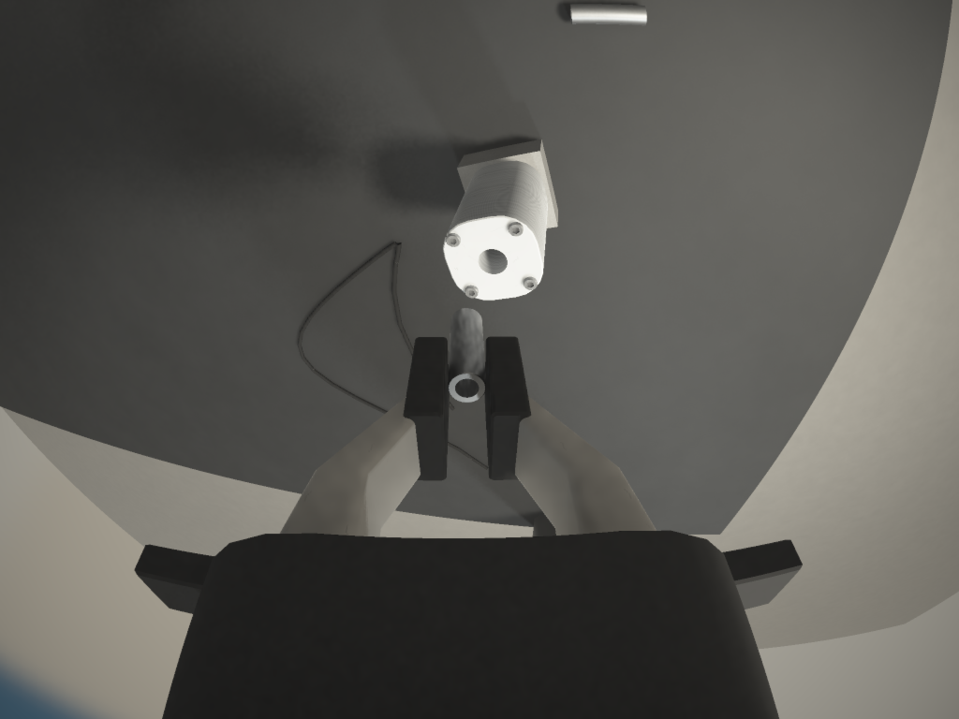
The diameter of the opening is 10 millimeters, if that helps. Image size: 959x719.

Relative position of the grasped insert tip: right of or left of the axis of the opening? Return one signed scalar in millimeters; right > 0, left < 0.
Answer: -3.1

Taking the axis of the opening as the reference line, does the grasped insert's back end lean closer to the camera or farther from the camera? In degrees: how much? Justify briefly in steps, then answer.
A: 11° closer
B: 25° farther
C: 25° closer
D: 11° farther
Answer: If it were straight, the grasped insert would be seen about 41° from end-on
It's seen about 30° from end-on
Its back end leans 41 - 30 = 11° closer to the camera, so its leading end points farther from the camera
So: A

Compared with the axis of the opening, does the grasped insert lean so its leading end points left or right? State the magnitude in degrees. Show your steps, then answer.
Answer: Leading end at [466, 321]
20 mm back along its center line: [466, 365]
If it were straight, that would be at [452, 375]
The difference has a component of 11.8 px right
At about 4.26 px/mm, that's 11.8 / 4.26 = 2.8 mm
Its back end leans asin(2.8 / 20) = 8° that way, so its leading end points left
So: Left, 8°

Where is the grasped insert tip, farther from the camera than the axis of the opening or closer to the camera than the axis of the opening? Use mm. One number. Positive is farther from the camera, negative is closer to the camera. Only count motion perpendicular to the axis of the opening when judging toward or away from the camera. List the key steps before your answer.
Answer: Leading end at [466, 321], opening at [492, 261]
Gap along the axis ≈ 37.0 mm
Pushed straight in, it lands at [485, 251]
Its miss has a component of 8.6 px closer to the camera
Scale that way ≈ 2.53 px/mm
Offset = 8.6 / 2.53 = 3.4 mm
So: -3.4
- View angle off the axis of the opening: 33°
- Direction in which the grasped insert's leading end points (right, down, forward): [-0.01, -0.57, 0.82]
